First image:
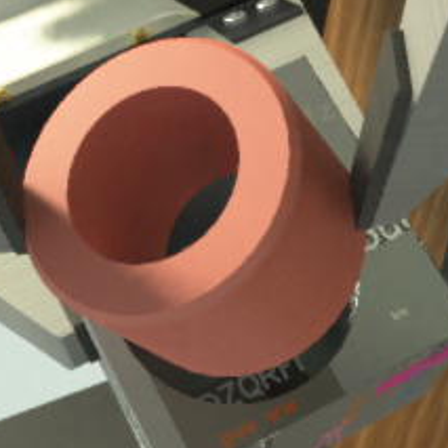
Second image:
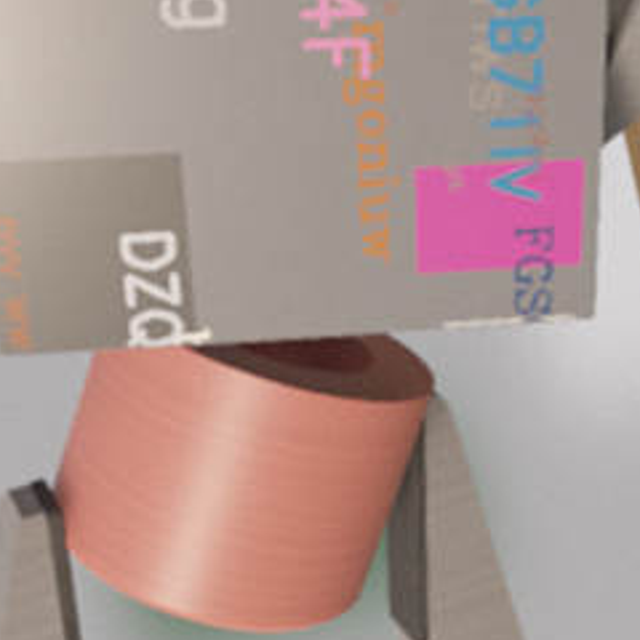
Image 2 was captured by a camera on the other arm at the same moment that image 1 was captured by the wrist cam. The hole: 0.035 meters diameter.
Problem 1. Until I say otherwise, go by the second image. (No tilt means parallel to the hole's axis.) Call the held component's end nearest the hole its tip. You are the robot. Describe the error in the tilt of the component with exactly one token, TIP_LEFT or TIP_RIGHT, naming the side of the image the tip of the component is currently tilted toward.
TIP_RIGHT
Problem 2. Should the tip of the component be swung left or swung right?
It should be swung left.
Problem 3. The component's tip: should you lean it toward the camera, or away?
toward
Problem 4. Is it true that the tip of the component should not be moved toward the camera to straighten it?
No
